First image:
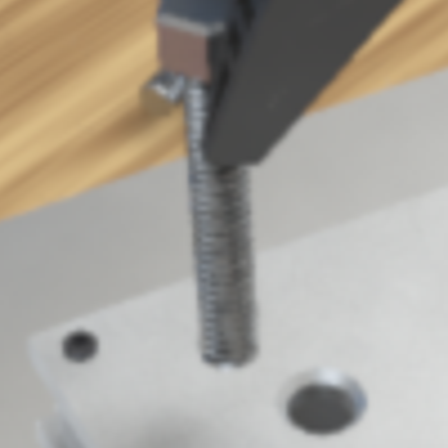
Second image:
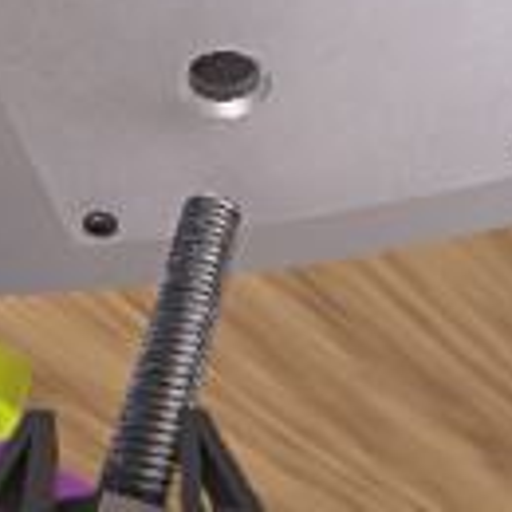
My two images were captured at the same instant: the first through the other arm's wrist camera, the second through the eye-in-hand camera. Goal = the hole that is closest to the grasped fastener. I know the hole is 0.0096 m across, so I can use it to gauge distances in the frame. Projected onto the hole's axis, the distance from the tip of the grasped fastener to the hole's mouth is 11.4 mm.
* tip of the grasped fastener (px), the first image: (229, 354)
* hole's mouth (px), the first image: (321, 401)
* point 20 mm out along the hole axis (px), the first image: (324, 298)
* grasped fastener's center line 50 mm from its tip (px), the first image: (210, 22)
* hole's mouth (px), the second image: (223, 84)
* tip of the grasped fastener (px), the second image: (213, 210)
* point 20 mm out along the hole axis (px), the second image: (222, 200)
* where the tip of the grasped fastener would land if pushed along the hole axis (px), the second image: (214, 147)
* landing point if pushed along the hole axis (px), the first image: (230, 411)

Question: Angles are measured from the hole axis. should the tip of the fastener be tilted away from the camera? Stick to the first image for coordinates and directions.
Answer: yes

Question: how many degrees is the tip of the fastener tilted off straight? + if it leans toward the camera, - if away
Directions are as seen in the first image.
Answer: +10°

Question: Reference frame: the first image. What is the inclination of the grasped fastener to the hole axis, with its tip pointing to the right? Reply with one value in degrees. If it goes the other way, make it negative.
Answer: 3

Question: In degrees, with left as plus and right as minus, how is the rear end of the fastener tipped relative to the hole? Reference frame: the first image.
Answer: +3°

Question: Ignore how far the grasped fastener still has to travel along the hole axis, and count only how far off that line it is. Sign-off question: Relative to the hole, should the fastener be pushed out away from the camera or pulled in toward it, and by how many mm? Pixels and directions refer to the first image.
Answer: Out away from the camera, 2 mm

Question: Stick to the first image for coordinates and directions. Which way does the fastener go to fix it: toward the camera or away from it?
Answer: Away from the camera, 2 mm.
